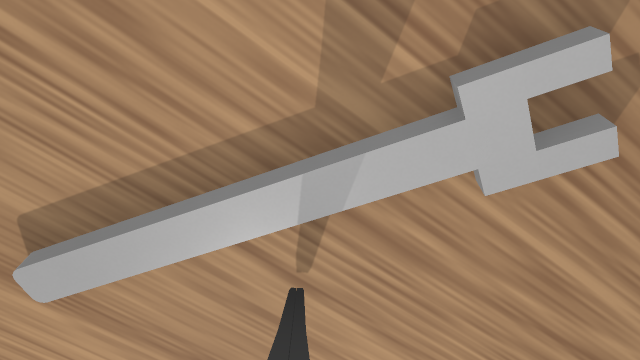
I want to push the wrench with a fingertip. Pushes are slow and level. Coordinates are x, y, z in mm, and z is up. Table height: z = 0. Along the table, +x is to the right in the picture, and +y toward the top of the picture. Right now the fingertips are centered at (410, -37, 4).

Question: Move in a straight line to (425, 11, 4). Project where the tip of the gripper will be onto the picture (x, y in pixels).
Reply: (354, 145)

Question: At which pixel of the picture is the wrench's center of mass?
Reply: (304, 191)

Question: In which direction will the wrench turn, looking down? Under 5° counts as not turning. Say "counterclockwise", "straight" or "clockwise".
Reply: counterclockwise
